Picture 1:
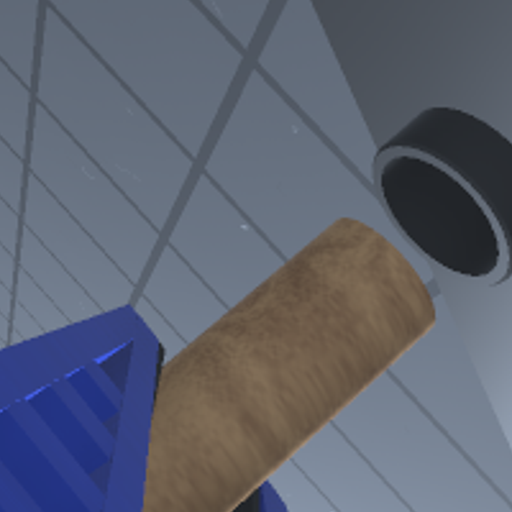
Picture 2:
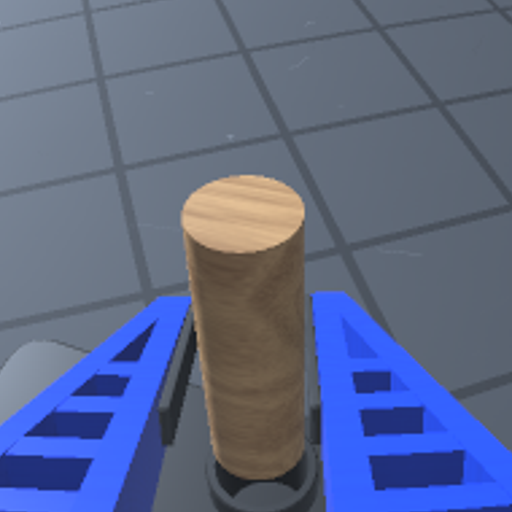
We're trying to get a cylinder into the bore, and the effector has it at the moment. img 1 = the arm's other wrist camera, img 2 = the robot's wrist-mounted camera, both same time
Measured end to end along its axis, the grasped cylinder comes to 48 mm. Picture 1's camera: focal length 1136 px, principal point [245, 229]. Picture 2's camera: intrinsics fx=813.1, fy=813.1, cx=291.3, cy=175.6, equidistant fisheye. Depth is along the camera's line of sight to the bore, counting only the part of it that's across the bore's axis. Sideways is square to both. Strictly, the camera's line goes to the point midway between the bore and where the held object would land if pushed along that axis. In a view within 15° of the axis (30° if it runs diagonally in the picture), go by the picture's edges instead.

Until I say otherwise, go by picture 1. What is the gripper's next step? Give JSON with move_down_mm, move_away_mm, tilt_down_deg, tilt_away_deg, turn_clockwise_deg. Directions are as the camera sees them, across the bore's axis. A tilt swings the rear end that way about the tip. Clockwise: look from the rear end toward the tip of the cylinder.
{"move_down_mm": -0.4, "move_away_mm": 1.3, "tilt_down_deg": 2, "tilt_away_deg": -4, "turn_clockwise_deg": 0}
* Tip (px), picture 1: [382, 274]
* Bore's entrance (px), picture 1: [438, 217]
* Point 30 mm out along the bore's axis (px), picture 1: [245, 397]
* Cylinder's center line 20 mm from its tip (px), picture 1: [242, 397]
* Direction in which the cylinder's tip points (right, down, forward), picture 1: [0.74, -0.60, 0.30]
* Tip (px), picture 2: [258, 441]
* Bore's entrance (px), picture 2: [261, 464]
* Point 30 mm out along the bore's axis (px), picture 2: [251, 364]
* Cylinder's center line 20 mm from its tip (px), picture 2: [252, 363]
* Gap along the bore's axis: 10.3 mm
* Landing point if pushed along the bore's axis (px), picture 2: [261, 471]
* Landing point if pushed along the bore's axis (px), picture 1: [445, 216]
